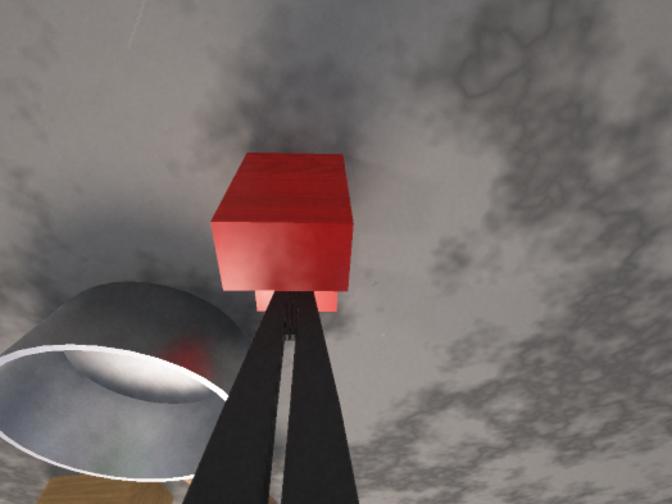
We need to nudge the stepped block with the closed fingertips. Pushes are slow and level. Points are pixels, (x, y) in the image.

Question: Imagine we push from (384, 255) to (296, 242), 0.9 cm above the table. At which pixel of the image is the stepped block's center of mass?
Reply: (293, 232)

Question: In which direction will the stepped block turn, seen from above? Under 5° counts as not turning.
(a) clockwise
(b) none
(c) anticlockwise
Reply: a
